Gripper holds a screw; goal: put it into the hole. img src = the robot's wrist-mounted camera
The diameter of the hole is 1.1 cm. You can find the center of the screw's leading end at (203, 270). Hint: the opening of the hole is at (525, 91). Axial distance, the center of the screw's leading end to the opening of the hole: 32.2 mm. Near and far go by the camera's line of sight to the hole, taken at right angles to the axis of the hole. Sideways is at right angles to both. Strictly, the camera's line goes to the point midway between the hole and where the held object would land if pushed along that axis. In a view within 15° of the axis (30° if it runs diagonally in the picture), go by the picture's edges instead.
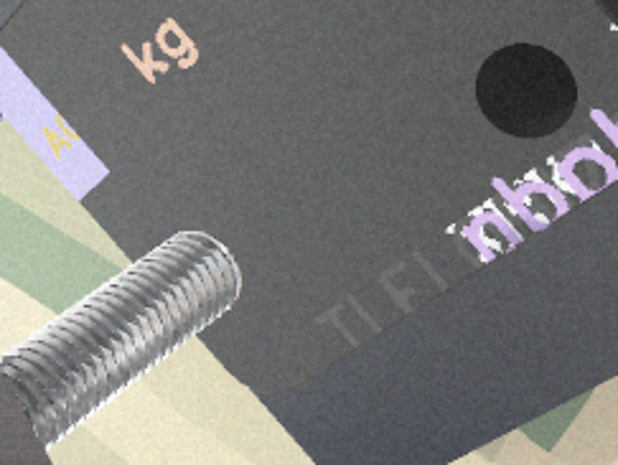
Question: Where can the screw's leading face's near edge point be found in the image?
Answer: (226, 244)
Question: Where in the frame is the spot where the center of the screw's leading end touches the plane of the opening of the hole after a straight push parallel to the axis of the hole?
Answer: (331, 147)
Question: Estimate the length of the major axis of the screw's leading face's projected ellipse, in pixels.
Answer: 89 px
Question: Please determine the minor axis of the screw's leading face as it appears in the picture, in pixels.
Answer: 66 px
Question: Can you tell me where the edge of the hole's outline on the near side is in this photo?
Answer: (560, 57)
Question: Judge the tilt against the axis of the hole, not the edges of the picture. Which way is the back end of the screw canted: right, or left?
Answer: It's canted left.
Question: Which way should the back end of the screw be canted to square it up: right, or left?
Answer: It should be canted right.
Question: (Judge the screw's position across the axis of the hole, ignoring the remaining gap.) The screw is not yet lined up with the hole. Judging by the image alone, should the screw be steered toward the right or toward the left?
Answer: Toward the right
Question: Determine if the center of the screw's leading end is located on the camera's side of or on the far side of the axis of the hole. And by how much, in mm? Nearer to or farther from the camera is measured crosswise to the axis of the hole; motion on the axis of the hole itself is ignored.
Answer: Far side, 21.9 mm
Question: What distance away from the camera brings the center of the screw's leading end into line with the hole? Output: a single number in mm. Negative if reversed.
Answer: -21.9
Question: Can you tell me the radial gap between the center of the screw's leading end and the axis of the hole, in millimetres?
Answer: 24.7 mm
